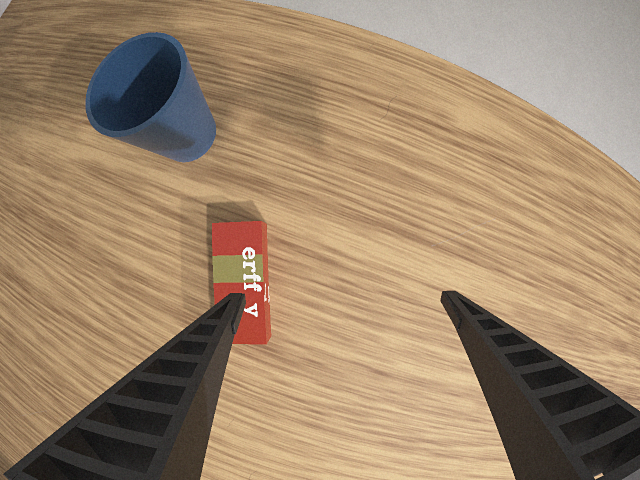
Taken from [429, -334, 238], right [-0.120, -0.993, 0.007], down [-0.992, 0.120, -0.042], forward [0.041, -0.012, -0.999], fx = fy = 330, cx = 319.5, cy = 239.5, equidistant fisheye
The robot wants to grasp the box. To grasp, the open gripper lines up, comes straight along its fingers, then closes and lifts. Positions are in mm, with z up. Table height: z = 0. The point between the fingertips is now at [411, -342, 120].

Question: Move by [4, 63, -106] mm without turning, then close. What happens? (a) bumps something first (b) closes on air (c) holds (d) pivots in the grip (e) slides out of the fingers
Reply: c

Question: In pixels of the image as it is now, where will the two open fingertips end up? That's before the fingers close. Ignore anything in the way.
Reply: [191, 280] and [292, 282]
